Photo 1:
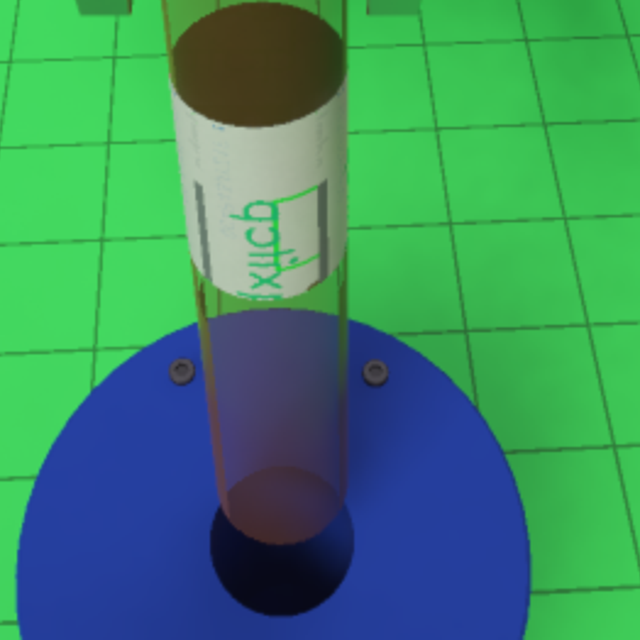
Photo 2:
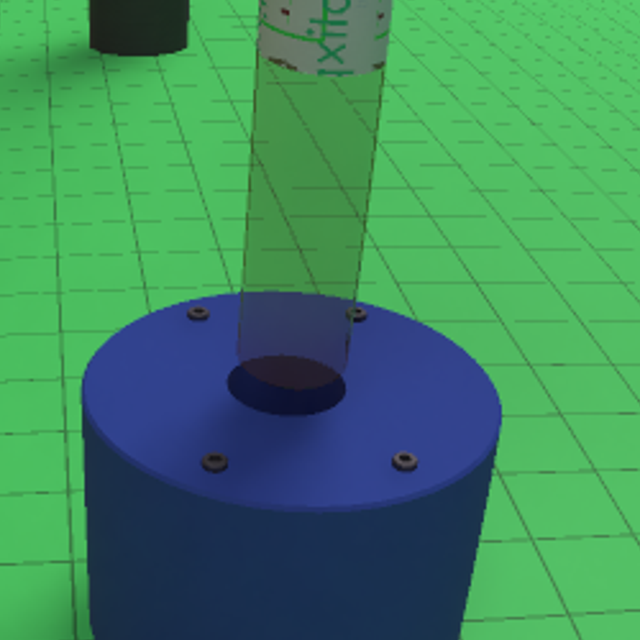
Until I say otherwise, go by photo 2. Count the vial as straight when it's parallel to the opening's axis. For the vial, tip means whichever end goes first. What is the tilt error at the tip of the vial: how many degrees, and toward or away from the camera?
6.8° away from the camera
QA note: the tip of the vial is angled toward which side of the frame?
Left
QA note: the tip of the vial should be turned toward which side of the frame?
Right
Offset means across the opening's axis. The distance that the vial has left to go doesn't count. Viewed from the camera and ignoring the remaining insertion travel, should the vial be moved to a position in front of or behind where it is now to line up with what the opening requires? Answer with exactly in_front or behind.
behind
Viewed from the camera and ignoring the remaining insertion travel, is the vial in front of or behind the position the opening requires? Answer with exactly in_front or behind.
in_front
